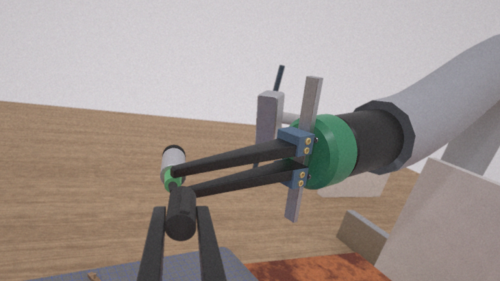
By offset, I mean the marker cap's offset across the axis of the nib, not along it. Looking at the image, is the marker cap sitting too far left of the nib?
No

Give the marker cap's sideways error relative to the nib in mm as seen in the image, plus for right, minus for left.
+6.8 mm

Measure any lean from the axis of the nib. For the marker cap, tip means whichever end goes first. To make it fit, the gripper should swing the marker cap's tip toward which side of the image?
Left

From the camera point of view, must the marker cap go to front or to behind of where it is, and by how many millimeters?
To behind, 3.3 mm

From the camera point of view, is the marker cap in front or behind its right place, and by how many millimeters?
In front, 3.3 mm
